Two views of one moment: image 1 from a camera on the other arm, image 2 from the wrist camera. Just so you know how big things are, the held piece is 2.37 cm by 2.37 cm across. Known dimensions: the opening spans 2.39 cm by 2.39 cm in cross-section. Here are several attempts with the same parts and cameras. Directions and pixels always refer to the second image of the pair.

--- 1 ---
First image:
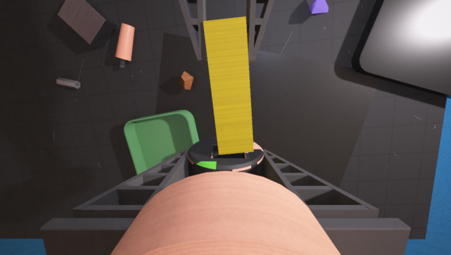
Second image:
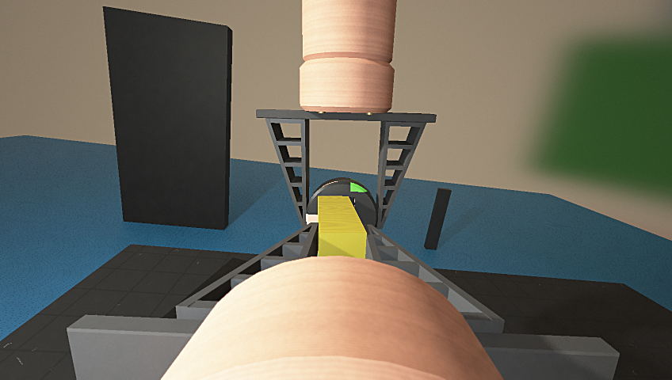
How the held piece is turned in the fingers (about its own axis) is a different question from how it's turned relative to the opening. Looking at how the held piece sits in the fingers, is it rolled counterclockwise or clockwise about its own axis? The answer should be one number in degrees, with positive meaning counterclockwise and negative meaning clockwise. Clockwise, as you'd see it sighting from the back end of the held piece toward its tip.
0

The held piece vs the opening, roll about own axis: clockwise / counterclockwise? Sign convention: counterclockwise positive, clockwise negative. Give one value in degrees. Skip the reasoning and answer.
0

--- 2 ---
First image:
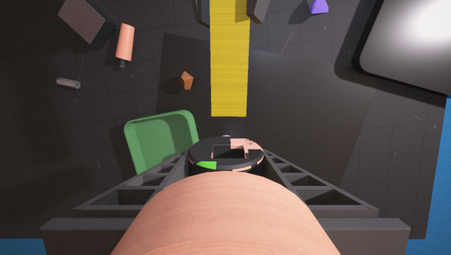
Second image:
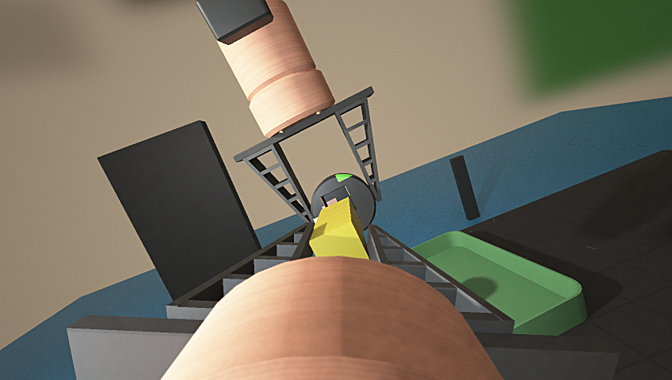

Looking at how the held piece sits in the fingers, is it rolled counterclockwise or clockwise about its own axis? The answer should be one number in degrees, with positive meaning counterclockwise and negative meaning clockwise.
27

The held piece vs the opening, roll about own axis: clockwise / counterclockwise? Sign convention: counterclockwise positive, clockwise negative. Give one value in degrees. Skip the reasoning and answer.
0
